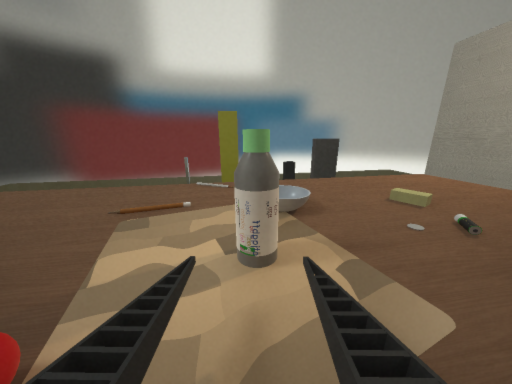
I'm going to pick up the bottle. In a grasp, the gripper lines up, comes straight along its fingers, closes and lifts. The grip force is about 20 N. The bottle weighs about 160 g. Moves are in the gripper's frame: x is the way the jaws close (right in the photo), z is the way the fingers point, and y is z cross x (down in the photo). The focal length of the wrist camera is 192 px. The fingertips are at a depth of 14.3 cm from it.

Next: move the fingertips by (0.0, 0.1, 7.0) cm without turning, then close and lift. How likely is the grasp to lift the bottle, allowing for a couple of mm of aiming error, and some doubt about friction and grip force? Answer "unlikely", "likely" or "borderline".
borderline

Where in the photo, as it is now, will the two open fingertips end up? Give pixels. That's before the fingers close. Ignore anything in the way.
(215, 221) and (288, 221)

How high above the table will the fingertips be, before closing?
5.0 cm

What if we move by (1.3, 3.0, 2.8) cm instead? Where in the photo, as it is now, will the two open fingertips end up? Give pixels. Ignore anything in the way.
(222, 268) and (308, 269)
